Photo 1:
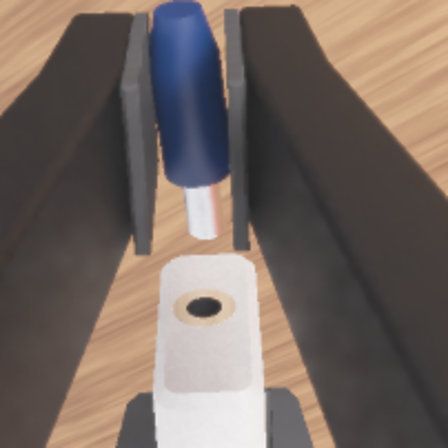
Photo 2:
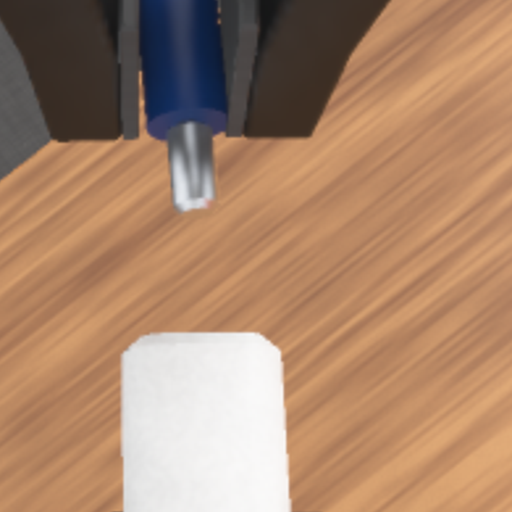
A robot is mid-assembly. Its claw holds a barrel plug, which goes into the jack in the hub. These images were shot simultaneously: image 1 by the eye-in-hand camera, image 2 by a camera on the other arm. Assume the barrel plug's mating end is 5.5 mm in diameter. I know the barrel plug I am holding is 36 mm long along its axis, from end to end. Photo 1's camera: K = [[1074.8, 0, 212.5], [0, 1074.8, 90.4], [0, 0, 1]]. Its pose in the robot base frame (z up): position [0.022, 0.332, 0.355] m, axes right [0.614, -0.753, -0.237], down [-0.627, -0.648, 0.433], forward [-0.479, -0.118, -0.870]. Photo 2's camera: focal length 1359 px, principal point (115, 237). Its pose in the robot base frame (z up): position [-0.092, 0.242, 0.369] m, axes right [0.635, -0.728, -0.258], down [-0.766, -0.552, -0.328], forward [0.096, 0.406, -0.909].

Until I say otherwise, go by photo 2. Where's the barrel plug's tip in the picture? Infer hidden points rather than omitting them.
(197, 213)
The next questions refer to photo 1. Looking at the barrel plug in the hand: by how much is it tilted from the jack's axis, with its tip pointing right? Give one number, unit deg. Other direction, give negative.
4
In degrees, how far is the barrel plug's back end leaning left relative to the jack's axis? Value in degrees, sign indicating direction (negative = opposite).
4
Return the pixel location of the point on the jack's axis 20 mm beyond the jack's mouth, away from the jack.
(198, 200)
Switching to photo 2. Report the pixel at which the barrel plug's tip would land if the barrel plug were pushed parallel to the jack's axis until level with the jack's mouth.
(202, 370)
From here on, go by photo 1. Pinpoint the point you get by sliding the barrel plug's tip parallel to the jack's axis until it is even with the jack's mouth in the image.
(212, 335)
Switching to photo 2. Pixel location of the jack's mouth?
(188, 388)
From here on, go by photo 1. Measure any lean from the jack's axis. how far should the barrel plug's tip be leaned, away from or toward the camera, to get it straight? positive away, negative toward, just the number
-3°
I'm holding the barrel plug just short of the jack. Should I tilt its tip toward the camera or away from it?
Toward the camera.
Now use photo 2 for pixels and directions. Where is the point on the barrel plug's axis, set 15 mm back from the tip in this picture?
(185, 95)
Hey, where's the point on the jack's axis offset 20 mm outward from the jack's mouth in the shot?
(183, 228)
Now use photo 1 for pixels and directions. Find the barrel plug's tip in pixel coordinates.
(207, 232)
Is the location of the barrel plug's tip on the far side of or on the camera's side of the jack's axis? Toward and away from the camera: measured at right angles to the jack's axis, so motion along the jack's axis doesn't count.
camera's side
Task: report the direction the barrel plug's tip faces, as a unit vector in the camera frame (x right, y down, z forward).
[0.11, 0.88, 0.46]
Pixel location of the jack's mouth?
(204, 307)
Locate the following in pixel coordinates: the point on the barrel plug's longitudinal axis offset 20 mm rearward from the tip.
(191, 114)
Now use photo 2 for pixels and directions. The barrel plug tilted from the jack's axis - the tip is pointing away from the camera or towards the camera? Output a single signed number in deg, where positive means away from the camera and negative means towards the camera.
3
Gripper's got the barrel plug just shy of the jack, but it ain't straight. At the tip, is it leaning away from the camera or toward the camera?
Away
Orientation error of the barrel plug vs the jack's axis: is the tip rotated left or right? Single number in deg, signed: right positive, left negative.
4
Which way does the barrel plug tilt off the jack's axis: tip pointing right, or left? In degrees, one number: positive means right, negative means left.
4
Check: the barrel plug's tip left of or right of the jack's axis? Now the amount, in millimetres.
1.7 mm right
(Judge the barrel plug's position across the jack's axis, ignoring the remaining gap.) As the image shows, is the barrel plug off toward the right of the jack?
Yes
